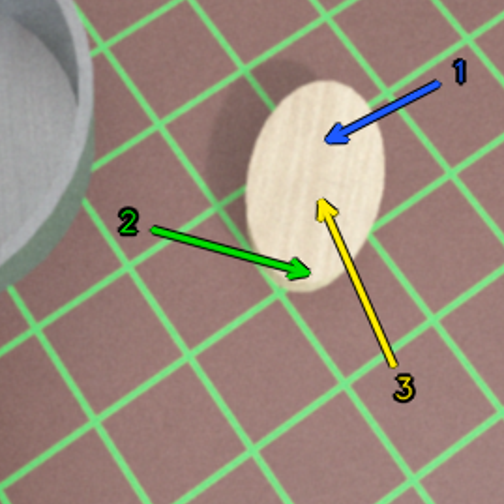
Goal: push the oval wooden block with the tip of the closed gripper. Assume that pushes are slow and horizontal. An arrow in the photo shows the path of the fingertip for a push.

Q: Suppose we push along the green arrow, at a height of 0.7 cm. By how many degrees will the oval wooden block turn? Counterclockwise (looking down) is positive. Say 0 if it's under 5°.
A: 51
